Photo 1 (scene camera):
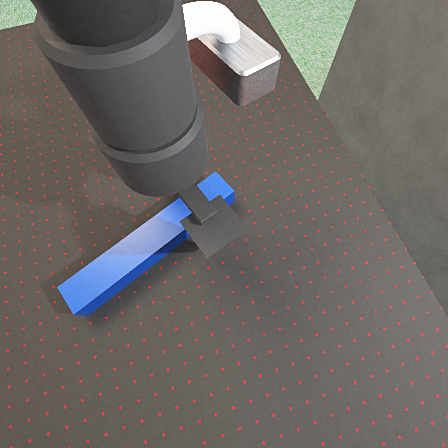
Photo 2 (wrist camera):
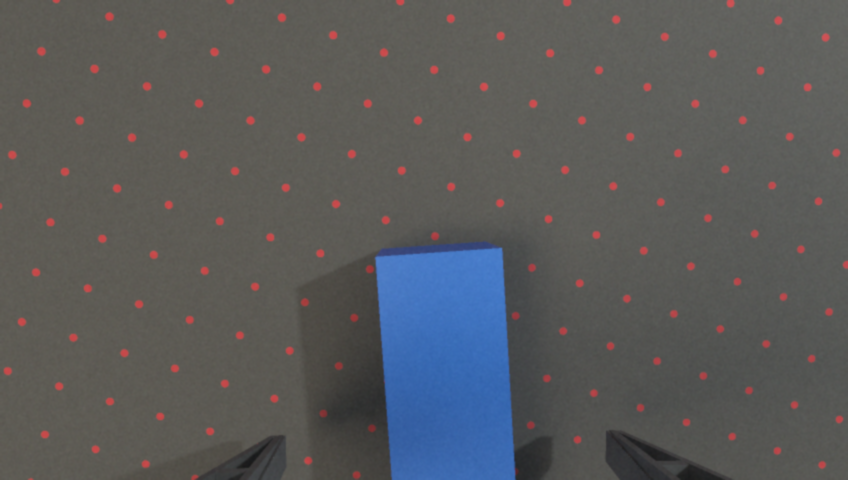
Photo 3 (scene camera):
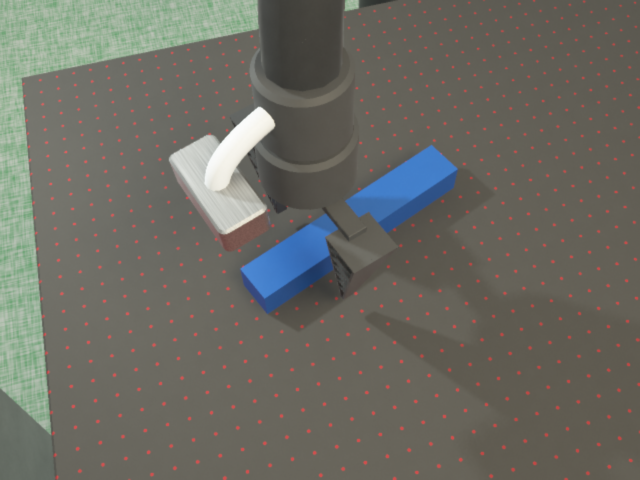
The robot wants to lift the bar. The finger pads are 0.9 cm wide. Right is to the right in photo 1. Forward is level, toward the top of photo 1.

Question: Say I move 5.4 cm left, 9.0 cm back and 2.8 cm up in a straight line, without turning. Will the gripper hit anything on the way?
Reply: No.
